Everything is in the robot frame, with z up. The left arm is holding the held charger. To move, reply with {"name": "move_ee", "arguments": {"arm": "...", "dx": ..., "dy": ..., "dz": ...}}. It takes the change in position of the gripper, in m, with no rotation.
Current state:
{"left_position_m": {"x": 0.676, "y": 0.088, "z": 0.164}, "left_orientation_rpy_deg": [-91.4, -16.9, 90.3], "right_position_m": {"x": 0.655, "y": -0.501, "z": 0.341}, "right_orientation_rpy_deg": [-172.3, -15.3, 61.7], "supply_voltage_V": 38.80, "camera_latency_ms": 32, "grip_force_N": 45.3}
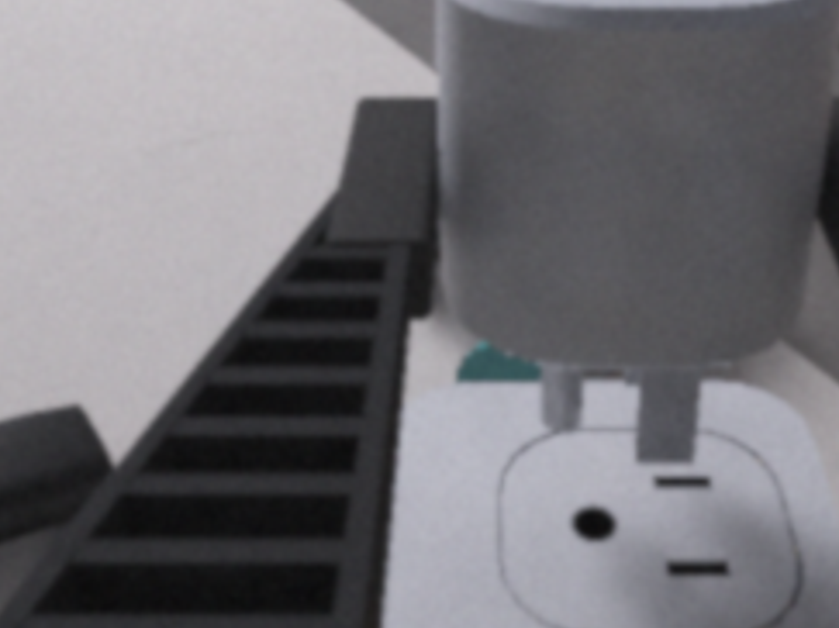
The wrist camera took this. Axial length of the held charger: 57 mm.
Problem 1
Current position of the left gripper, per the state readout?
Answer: {"x": 0.676, "y": 0.088, "z": 0.164}
